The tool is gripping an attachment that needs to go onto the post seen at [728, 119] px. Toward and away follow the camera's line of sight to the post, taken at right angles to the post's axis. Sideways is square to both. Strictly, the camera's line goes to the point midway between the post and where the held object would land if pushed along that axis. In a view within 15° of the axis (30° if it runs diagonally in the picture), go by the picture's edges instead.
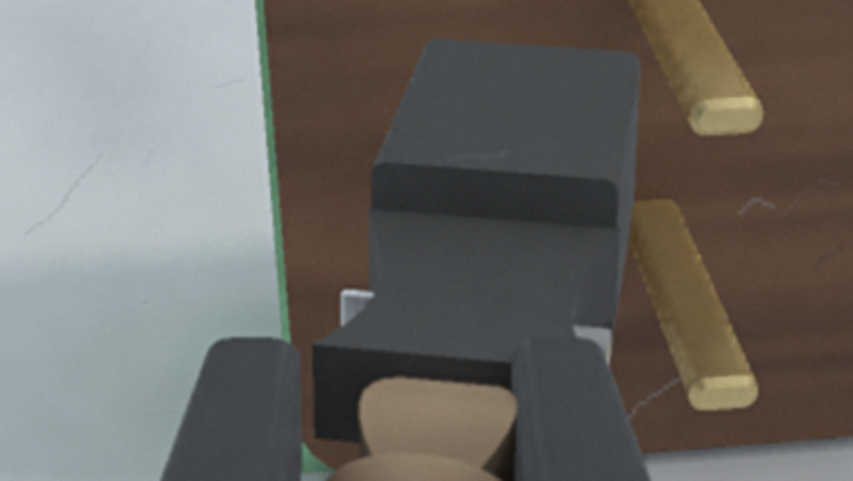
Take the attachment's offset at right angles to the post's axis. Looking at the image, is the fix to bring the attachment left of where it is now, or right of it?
The fix is to bring it right.
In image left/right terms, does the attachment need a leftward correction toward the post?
No
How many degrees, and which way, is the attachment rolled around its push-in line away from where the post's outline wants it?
2.9° clockwise.
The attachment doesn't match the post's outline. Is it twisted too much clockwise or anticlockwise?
clockwise
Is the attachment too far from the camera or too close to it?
Too close to the camera, by 8.0 mm.
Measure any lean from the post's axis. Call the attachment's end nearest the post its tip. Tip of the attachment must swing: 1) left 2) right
1
